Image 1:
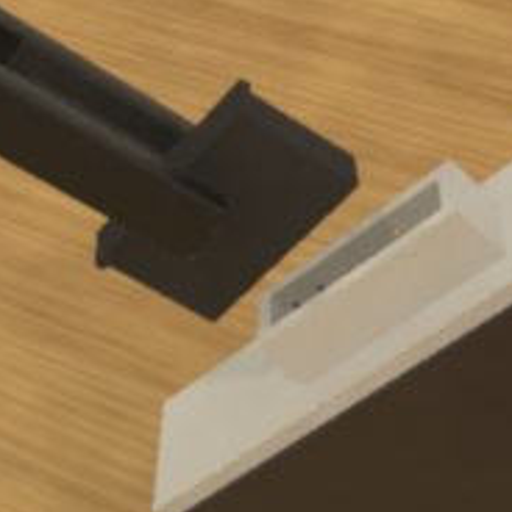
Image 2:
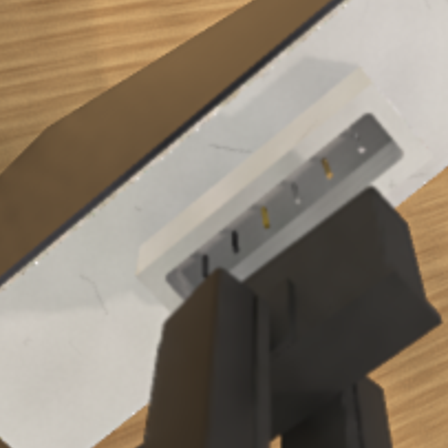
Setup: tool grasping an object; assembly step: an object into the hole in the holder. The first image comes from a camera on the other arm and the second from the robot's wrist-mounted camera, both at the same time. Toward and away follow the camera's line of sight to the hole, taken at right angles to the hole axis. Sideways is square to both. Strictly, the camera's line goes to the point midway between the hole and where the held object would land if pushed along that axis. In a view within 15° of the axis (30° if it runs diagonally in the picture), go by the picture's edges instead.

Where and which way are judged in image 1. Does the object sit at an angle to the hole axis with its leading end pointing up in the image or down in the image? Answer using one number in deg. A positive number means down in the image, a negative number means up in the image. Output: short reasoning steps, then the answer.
Leading end at (282, 242)
10 mm back along its center line: (236, 216)
If it were straight, that would be at (241, 208)
The difference has a component of 8.8 px down in the image
At about 5.93 px/mm, that's 8.8 / 5.93 = 1.5 mm
Its tail end leans asin(1.5 / 10) = 9° that way, so its leading end points up in the image
Final answer: -9
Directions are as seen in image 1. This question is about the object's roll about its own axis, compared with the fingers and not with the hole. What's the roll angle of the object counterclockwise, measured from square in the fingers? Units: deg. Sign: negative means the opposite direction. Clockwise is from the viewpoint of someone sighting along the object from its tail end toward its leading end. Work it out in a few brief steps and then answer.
Across its leading end, its midline runs from (212, 309) to (358, 170)
Square in the fingers, that would run from (214, 320) to (355, 160)
So it's rolled about 9° clockwise
Final answer: -9
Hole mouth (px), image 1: (351, 255)
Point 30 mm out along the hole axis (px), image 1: (230, 152)
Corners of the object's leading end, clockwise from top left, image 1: (212, 293), (356, 154), (360, 186), (213, 325)
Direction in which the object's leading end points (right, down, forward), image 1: [0.82, 0.45, 0.36]
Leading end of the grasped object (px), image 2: (279, 287)
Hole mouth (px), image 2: (283, 217)
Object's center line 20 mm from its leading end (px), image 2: (281, 369)
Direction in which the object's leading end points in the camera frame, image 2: [0.01, -0.41, 0.91]
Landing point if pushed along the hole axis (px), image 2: (274, 255)
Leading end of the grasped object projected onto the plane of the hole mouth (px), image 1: (331, 283)
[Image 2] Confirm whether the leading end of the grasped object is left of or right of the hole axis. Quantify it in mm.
Left, 2.2 mm
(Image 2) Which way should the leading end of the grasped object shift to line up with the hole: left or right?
Right
